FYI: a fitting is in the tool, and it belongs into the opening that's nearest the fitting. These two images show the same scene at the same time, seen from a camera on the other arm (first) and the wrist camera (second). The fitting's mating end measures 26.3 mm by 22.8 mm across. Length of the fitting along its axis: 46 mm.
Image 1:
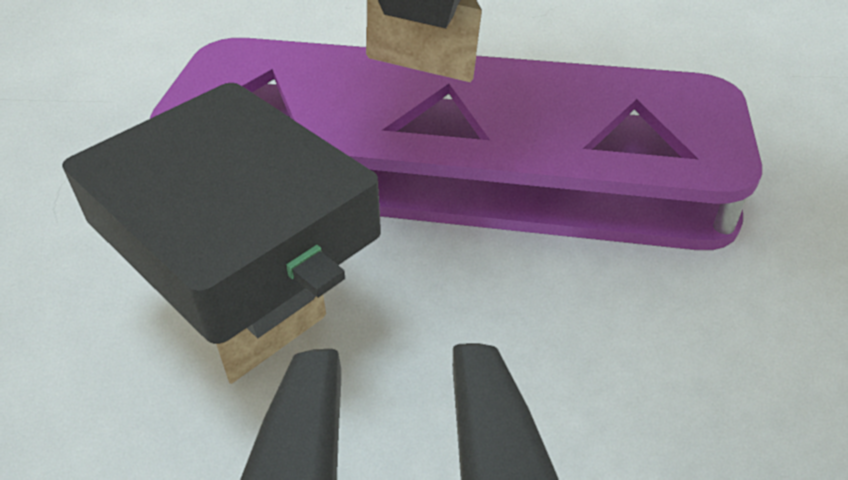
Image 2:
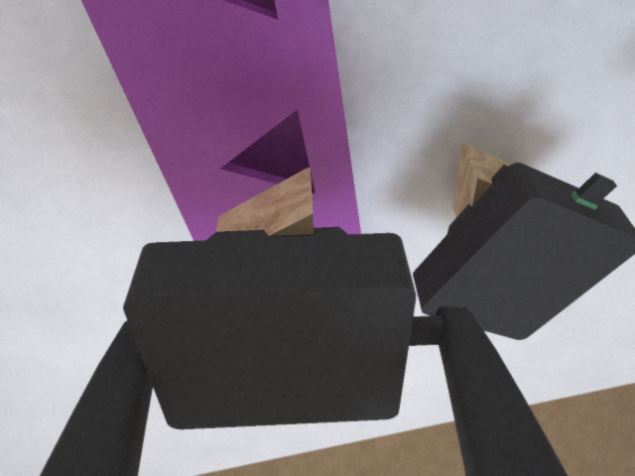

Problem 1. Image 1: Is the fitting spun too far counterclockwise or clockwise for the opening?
Clockwise
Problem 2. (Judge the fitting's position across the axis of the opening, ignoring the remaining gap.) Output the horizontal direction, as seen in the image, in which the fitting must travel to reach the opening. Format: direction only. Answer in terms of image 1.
right
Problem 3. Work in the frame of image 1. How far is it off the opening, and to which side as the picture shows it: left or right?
3 mm to the left
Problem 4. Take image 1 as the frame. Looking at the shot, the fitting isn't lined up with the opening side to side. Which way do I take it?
Right
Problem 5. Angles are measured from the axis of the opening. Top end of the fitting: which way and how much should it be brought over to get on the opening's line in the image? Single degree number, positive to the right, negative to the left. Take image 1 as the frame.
-4°
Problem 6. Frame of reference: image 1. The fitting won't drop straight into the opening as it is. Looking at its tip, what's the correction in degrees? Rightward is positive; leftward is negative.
+4°
